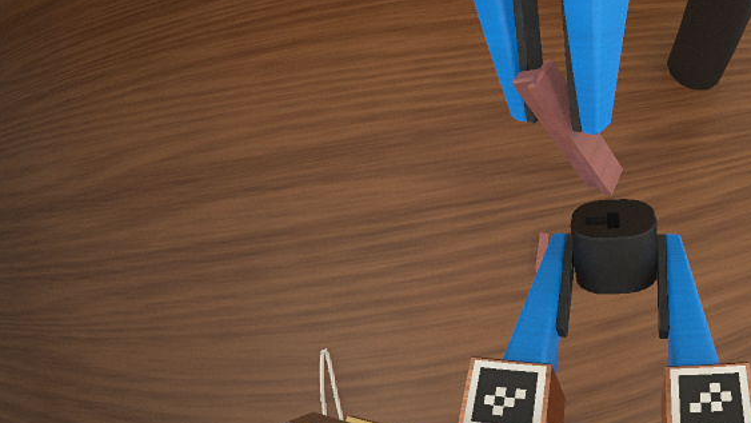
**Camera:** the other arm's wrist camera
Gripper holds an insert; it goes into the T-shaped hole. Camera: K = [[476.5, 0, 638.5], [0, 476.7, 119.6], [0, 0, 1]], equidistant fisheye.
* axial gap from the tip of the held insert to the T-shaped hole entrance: 11.3 mm
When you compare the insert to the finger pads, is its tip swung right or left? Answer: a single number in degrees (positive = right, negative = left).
13
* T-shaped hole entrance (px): (602, 220)
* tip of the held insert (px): (604, 183)
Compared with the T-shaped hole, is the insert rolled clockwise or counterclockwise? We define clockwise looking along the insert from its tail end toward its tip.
clockwise
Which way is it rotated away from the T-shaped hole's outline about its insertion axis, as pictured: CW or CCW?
CW
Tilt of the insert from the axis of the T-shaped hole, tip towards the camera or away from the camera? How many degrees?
away, 22°
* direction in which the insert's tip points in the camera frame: [0.39, 0.70, 0.60]
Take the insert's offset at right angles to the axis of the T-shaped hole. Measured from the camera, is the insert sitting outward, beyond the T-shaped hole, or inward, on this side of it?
Inward
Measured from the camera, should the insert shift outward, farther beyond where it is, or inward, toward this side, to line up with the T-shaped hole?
Outward
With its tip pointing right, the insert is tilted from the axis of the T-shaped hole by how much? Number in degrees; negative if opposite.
24
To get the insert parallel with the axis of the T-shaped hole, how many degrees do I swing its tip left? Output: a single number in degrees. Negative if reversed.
24
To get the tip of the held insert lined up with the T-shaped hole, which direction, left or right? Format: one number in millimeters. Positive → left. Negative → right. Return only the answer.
1.1
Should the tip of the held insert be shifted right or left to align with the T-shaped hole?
left
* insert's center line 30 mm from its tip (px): (537, 87)
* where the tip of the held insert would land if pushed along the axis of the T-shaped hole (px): (607, 226)
